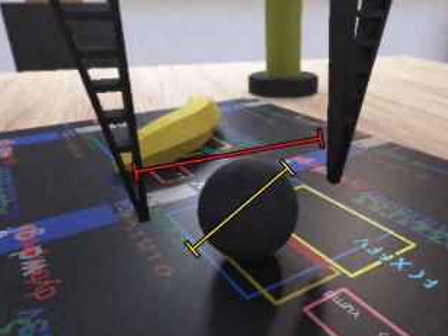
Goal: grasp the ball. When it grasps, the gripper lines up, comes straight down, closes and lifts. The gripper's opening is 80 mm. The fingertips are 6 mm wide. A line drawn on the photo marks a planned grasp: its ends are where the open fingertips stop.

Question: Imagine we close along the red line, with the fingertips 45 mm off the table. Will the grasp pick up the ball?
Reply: No.
